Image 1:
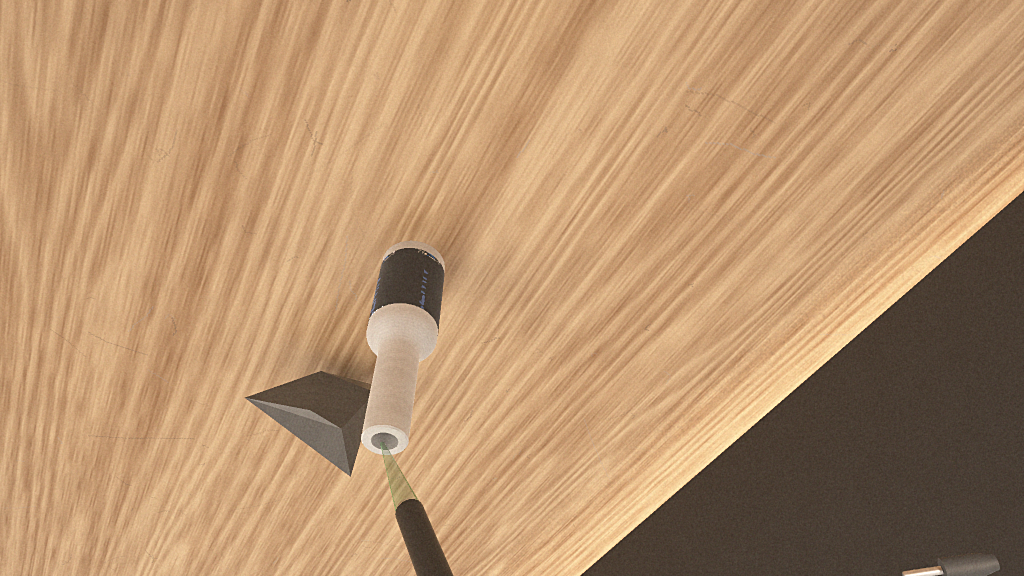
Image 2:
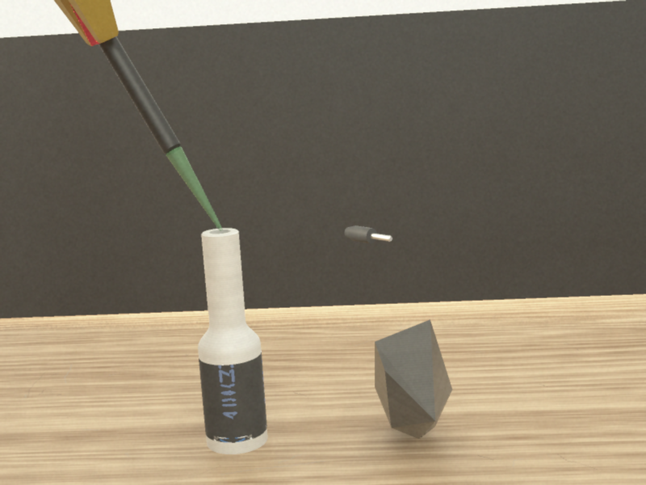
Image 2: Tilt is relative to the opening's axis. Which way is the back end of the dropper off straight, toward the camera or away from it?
Away from the camera, by 15°.
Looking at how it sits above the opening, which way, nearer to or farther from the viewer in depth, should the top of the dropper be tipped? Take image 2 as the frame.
Toward the viewer
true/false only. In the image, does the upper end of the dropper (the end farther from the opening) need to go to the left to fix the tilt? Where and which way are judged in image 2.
false
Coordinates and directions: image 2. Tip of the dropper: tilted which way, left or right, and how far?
26° to the right
